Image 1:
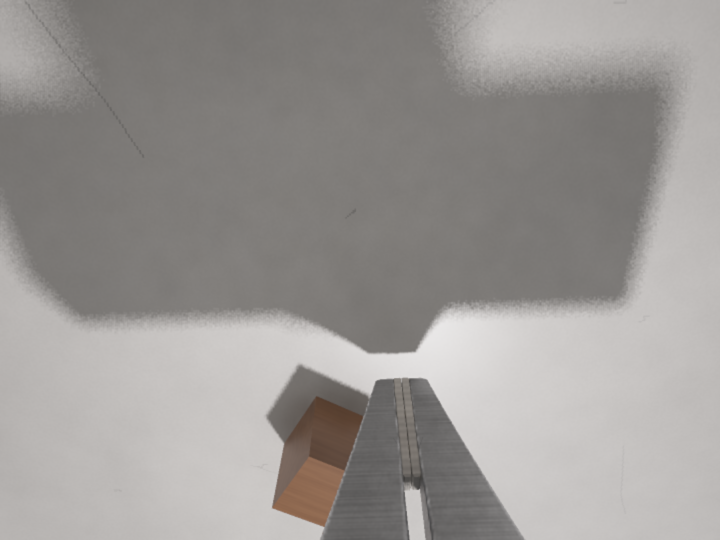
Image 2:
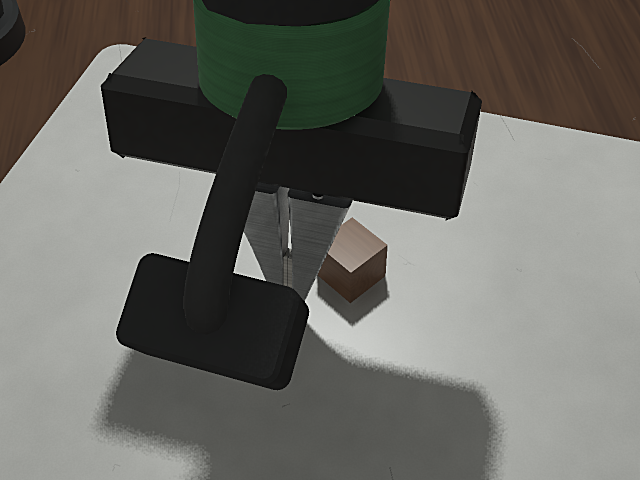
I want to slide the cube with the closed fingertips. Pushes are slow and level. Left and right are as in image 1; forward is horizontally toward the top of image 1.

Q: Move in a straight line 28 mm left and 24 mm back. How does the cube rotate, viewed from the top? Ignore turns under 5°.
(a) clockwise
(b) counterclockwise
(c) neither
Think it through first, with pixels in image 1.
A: The push goes from [400, 384] to [314, 442].
In image 1, it goes mostly left.
The center of mass is at [329, 463].
The push's line passes above the center of mass.
Pushing left, above the center of mass, turns it counterclockwise.
Answer: b

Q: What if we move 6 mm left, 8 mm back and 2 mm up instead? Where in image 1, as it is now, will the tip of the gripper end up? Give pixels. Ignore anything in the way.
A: [380, 409]

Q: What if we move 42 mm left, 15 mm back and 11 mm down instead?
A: [272, 399]

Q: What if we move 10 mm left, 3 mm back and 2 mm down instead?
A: [367, 387]

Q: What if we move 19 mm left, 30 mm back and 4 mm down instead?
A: [341, 446]

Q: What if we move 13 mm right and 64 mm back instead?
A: [427, 522]

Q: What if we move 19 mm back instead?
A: [398, 431]
